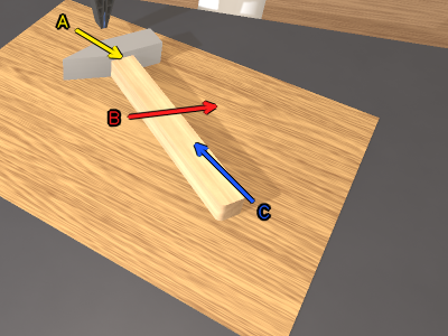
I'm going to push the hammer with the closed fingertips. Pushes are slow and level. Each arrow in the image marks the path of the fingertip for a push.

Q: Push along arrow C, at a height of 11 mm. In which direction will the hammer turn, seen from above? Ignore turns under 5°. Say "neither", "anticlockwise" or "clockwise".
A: neither
